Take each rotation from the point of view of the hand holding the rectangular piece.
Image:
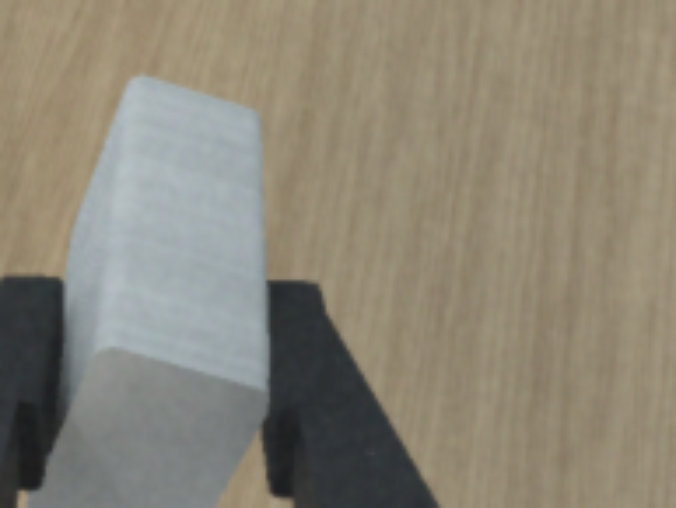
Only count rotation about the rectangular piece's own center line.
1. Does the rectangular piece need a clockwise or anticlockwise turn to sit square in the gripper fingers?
anticlockwise
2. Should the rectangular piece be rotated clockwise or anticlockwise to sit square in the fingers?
anticlockwise
